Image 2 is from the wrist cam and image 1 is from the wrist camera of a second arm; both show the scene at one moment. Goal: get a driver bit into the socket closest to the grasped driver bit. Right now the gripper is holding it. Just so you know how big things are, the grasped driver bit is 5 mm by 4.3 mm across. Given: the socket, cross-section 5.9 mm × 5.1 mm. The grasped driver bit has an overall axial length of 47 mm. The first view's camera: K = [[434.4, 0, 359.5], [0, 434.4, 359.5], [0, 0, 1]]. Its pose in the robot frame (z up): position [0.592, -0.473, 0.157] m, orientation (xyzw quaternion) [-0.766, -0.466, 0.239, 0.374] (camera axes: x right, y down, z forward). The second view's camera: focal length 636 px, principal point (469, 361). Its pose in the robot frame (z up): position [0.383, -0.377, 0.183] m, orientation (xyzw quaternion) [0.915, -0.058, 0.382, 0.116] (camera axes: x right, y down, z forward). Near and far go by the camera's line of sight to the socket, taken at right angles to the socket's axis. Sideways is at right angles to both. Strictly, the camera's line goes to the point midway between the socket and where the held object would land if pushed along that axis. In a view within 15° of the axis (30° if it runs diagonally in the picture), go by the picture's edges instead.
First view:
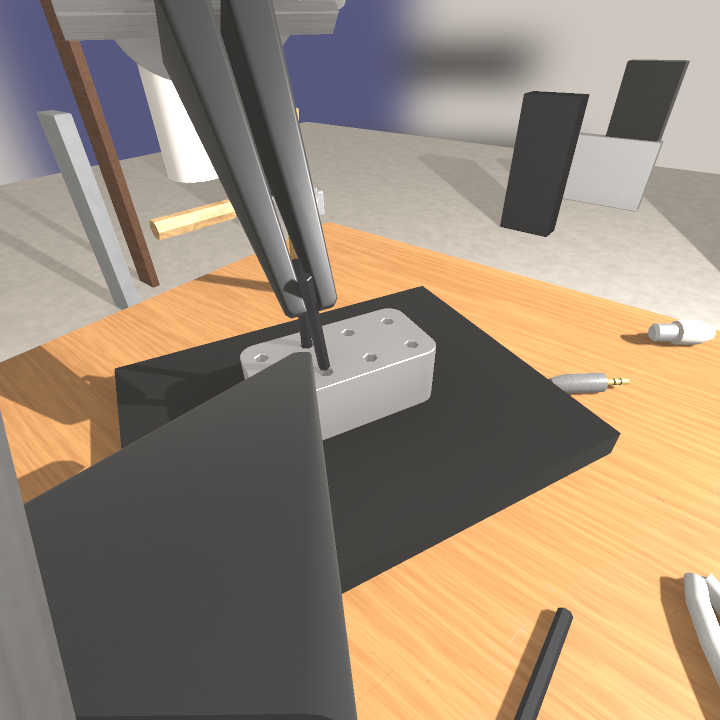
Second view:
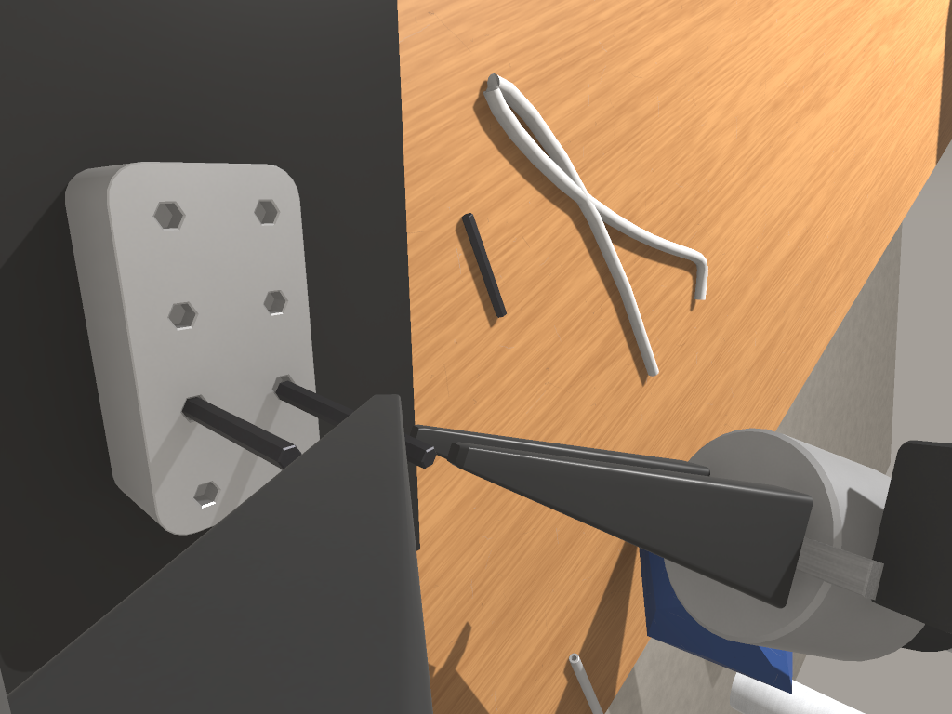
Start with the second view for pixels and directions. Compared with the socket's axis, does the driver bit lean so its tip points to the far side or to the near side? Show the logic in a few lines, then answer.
If it were straight, the driver bit would be seen about 32° from end-on
It's seen about 44° from end-on
Its rear end leans 44 - 32 = 12° to the far side, so its tip points to the near side
Final answer: near side
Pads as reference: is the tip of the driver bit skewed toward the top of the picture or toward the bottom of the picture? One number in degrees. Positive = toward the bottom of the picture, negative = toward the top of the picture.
-8
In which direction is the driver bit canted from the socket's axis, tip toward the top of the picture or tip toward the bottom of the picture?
up
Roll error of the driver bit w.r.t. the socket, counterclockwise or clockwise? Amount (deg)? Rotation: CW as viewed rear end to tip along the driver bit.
0°
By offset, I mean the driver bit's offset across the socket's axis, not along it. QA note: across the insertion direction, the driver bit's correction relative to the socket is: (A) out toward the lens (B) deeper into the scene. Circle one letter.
B
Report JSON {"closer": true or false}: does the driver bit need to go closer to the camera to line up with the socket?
{"closer": false}
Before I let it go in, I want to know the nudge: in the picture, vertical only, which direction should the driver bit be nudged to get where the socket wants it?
Up
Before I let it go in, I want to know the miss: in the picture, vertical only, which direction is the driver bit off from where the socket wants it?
Down
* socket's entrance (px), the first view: (326, 371)
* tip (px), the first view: (324, 366)
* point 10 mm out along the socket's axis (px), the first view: (324, 352)
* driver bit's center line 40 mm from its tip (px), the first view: (308, 293)
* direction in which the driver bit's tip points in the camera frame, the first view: [0.08, 0.66, 0.75]
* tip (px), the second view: (283, 389)
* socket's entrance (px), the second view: (283, 386)
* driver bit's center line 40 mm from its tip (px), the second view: (404, 446)
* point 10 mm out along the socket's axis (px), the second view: (305, 395)
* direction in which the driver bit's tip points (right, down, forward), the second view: [-0.80, -0.28, 0.53]
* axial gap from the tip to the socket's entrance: 1.7 mm
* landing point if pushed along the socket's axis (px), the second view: (279, 388)
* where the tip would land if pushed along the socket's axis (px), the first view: (324, 370)
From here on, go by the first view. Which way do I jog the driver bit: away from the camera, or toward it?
toward
